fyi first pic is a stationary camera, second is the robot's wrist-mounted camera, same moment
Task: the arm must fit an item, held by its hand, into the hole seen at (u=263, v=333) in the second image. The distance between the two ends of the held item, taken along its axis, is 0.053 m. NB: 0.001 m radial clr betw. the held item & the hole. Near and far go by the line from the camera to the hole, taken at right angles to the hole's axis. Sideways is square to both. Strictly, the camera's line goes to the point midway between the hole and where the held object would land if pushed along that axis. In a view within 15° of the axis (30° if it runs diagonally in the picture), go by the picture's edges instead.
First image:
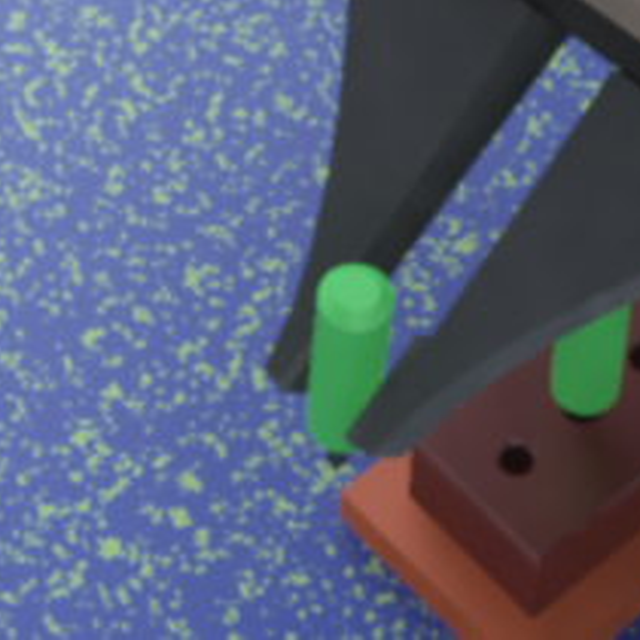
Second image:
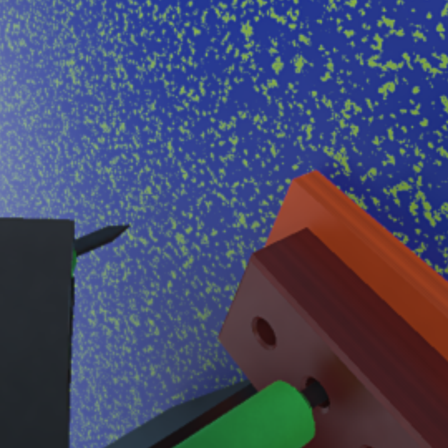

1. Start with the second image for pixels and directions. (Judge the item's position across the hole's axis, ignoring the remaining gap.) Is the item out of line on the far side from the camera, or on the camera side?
On the far side from the camera, 4.4 mm.
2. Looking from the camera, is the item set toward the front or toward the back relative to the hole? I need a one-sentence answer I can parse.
It is set toward the back.
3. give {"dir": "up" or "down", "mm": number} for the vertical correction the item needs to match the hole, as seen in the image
{"dir": "down", "mm": 28.9}
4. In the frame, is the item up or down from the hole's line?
It's up from the line in the frame.
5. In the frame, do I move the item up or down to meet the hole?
down
